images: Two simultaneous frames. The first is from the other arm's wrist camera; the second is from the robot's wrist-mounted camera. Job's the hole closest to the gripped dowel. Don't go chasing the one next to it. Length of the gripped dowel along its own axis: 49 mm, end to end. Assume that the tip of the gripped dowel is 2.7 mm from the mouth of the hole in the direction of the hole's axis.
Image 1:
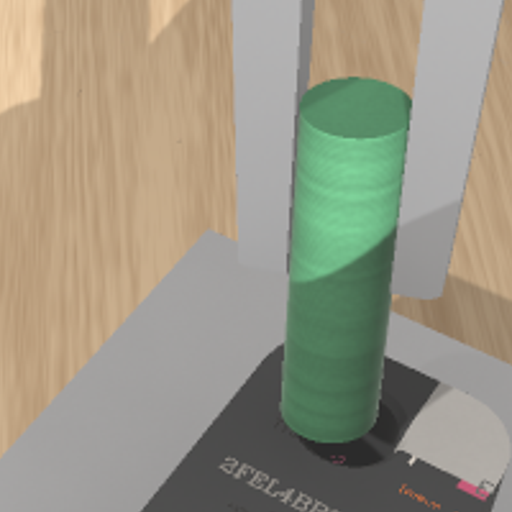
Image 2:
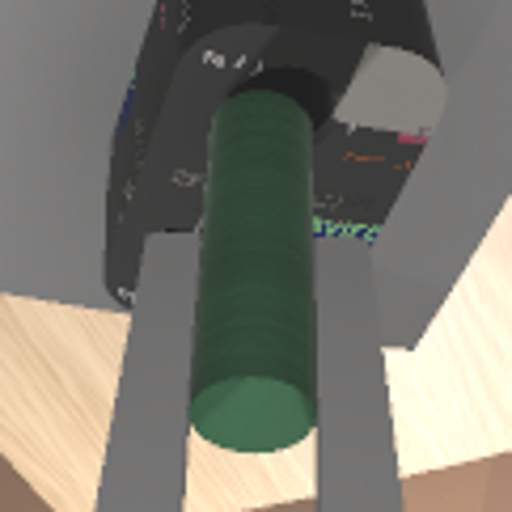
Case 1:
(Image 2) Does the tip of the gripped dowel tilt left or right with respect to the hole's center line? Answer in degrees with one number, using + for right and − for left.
4
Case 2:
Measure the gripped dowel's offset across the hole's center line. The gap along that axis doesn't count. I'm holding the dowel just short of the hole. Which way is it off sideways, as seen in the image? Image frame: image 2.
Left.
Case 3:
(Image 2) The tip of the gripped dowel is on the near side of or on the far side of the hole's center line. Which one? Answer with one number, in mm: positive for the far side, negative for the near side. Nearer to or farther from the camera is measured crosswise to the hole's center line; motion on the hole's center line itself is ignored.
0.6
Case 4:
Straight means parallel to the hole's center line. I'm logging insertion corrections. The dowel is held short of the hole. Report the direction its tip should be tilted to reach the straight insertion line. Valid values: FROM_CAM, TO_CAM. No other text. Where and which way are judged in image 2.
TO_CAM
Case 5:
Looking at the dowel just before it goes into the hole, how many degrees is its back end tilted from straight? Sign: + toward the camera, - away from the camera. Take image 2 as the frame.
+6°
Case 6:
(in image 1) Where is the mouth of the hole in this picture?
(350, 422)
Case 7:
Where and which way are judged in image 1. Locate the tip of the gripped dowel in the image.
(328, 409)
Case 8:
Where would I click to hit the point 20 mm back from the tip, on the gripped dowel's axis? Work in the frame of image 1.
(339, 298)
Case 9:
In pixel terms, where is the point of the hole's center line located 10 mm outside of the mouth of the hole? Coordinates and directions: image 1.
(361, 375)
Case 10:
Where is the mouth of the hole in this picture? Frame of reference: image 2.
(284, 110)
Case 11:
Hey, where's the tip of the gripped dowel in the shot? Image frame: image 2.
(261, 129)
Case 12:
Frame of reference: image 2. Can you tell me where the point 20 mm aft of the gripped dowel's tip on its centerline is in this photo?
(258, 232)
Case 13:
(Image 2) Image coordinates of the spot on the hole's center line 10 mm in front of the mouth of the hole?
(290, 163)
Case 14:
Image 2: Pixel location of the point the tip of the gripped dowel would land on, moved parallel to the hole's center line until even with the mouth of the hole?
(259, 116)
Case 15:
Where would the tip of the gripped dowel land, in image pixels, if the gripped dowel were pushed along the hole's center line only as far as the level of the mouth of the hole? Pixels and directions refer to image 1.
(326, 421)
